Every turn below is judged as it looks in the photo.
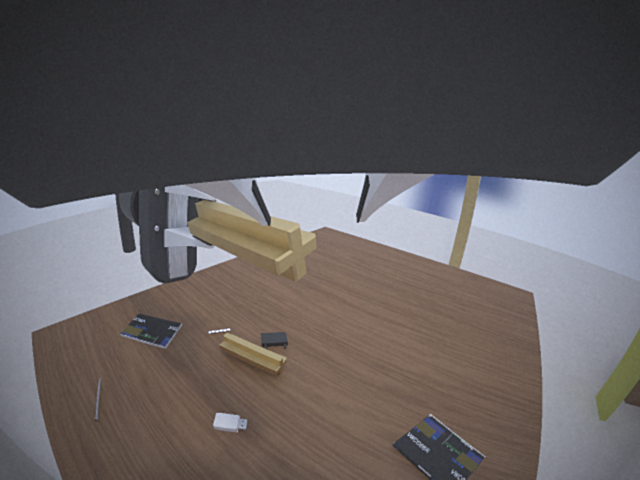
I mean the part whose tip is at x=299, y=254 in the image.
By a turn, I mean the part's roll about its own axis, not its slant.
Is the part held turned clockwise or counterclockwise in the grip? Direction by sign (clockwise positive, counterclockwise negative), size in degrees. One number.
-19

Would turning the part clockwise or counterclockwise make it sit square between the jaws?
Clockwise
